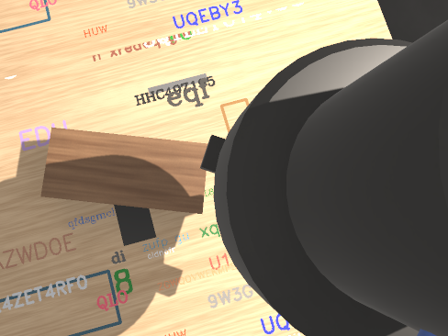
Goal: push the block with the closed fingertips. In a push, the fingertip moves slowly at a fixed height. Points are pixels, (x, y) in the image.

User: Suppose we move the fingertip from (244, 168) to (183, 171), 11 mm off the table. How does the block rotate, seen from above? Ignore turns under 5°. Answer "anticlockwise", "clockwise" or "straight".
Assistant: straight
